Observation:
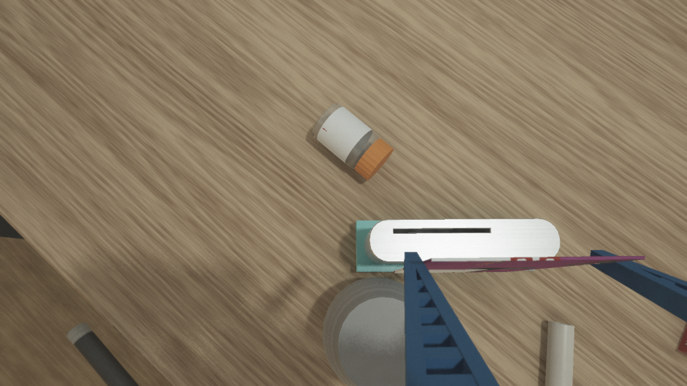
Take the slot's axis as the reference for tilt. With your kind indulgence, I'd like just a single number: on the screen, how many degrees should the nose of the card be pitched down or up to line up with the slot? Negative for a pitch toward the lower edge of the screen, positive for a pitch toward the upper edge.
+2°

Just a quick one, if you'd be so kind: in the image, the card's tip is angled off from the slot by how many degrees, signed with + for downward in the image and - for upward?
+2°

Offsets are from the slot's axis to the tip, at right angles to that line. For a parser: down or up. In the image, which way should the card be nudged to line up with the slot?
up

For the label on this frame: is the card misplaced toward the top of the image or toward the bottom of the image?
Bottom

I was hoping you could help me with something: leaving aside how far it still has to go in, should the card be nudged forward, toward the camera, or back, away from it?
back

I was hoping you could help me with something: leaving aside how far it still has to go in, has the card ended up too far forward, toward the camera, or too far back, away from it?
forward

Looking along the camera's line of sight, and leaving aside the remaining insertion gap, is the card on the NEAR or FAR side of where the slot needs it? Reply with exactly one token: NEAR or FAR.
NEAR
